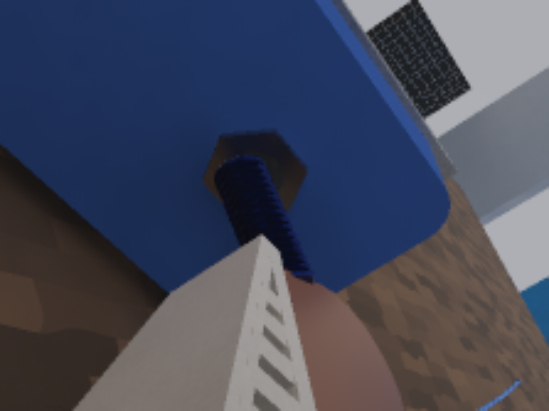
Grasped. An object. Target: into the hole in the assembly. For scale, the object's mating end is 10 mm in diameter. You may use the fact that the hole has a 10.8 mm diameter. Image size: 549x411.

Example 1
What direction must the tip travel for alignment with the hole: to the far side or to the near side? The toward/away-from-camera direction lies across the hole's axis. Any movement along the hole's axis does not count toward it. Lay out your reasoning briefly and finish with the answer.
Tip at [239, 171], hole at [255, 176]
Gap along the axis ≈ 5.5 mm
Pushed straight in, it lands at [241, 158]
Its miss has a component of 16.4 px to the near side
Scale that way ≈ 4.72 px/mm
Offset = 16.4 / 4.72 = 3.5 mm
Answer: Far side
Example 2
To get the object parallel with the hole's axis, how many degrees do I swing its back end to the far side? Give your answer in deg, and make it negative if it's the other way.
-24
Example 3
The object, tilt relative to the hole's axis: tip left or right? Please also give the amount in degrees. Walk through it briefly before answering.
Tip at [239, 171]
30 mm back along its center line: [298, 313]
If it were straight, that would be at [224, 266]
The difference has a component of 82.3 px right
At about 6.58 px/mm, that's 82.3 / 6.58 = 12.5 mm
Its back end leans asin(12.5 / 30) = 25° that way, so its tip points left
Answer: Left, 25°
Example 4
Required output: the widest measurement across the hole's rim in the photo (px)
57 px
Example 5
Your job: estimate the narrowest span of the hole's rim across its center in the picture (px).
50 px
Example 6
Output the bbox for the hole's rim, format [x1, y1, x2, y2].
[226, 151, 283, 201]
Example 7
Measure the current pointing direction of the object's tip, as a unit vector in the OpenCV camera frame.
[-0.40, -0.82, 0.40]
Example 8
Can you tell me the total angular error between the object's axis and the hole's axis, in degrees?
34°
